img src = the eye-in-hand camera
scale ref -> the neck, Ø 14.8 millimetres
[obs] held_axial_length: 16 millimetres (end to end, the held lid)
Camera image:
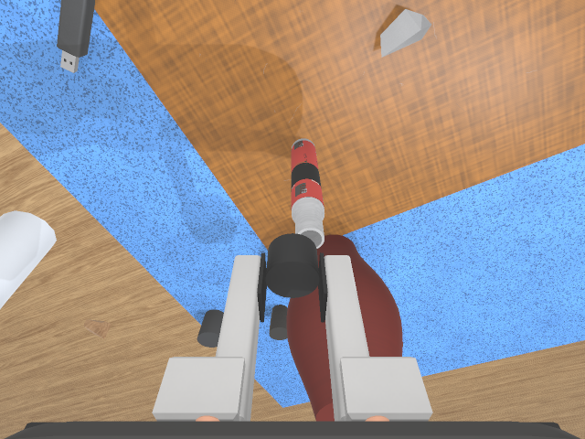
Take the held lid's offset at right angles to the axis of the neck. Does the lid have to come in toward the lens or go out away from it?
out
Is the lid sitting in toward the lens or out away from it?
in
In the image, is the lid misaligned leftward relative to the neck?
Yes
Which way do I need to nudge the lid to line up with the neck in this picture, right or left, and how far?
Right, 8 mm
